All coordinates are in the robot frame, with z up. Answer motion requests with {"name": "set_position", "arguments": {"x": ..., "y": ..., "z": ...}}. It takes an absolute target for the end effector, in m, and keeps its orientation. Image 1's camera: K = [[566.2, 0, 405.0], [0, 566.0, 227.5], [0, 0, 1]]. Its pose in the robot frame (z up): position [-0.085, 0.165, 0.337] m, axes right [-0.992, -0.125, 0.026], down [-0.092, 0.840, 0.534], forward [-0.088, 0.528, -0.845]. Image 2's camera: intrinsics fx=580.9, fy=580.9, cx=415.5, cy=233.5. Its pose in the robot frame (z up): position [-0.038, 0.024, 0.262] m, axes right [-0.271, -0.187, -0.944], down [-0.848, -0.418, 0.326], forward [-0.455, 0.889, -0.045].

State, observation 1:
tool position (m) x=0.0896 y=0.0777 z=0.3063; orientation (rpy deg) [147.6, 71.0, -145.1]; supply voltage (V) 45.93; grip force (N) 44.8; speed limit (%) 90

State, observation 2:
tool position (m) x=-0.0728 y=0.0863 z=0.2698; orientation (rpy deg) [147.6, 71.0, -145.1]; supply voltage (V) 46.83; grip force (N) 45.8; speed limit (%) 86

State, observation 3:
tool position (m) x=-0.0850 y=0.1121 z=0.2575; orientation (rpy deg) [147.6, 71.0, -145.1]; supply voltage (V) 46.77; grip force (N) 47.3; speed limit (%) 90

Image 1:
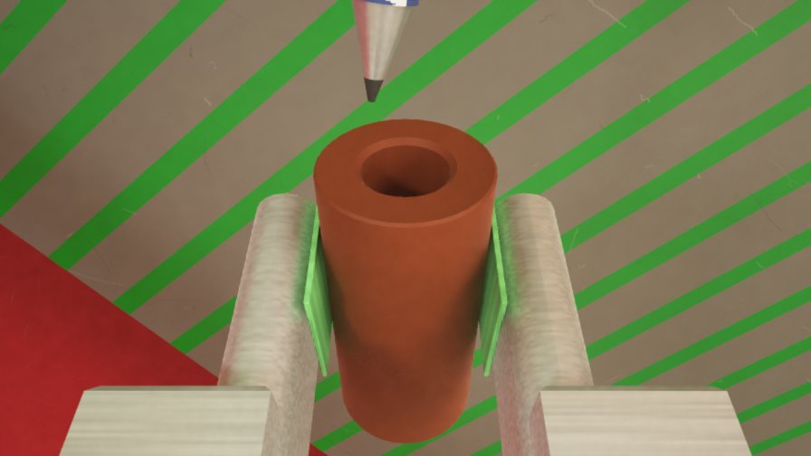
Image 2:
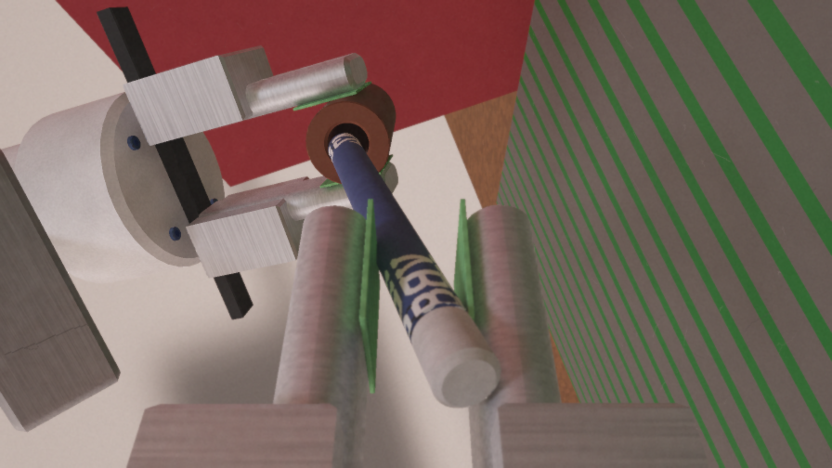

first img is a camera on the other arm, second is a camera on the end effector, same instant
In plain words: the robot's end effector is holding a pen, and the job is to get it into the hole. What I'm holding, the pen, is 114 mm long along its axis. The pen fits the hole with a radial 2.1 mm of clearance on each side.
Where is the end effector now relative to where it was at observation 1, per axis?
x=-0.1746 y=0.0344 z=-0.0488
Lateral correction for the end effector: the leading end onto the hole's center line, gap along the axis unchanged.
{"name": "set_position", "arguments": {"x": -0.0894, "y": 0.1115, "z": 0.2573}}
